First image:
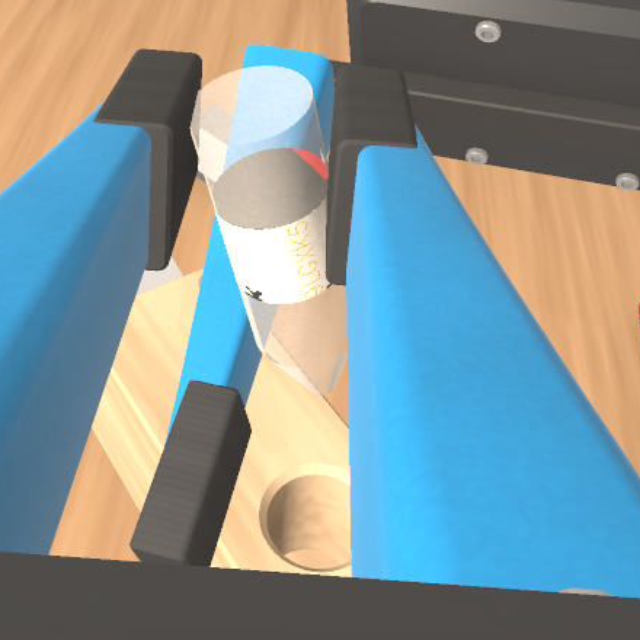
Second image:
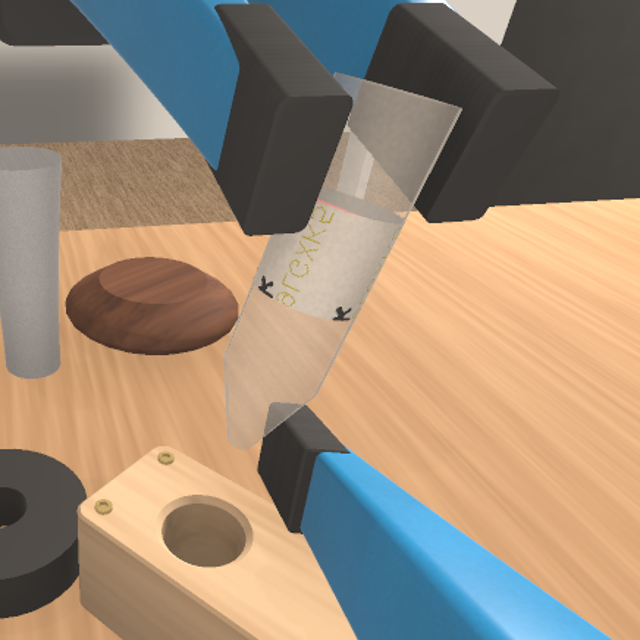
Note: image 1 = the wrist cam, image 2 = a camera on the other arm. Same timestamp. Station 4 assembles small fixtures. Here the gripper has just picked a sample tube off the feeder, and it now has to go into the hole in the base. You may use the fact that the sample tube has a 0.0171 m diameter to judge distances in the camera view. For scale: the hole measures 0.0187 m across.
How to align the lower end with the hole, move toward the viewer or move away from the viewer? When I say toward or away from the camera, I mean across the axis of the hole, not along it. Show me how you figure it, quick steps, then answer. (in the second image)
The second image: lower end at x=238, y=443, hole at x=204, y=529
The first image: lower end at x=323, y=385, hole at x=318, y=515
Let g be the gap along the axis, d the offset away from the second image's camera, and s the offset to the right in the second image
s ≈ 3.9 mm
In the second image it looks 16.8 mm out along the axis: 0.68 g + 0.74 d - 0.02 s = 16.8
In the first image it looks 20.2 mm out along the axis: 0.54 g - 0.78 d + 0.31 s = 20.2
Solving: g = 29.3 mm, d = -4.1 mm
So: Away
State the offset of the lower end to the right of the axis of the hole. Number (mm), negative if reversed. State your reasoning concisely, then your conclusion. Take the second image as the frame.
Lower end at x=238, y=443, hole at x=204, y=529
Gap along the axis ≈ 29.3 mm
Pushed straight in, it lands at x=219, y=546
Its miss has a component of 18.0 px to the right
Scale that way ≈ 4.66 px/mm
Offset = 18.0 / 4.66 = 3.9 mm
So: 3.9
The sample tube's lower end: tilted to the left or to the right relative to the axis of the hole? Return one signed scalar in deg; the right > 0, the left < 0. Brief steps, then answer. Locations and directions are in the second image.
Lower end at x=238, y=443
50 mm back along its center line: x=364, y=163
If it were straight, that would be at x=292, y=159
The difference has a component of 75.3 px to the right
At about 7.55 px/mm, that's 75.3 / 7.55 = 10.0 mm
Its top leans asin(10.0 / 50) = 12° that way, so its lower end points to the left
So: -12
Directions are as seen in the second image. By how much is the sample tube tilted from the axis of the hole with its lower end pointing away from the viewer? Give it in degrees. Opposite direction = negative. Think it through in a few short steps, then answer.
If it were straight, the sample tube would be seen about 51° from end-on
It's seen about 60° from end-on
Its top leans 60 - 51 = 9° away from the viewer, so its lower end points toward the viewer
So: -9
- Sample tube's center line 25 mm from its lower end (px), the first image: x=296, y=282
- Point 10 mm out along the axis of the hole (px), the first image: x=323, y=482
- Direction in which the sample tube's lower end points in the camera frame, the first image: [0.17, 0.78, 0.60]
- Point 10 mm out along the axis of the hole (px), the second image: x=209, y=497
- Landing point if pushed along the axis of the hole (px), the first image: x=310, y=488
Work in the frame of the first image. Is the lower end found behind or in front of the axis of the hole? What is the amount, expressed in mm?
Behind, 5.1 mm
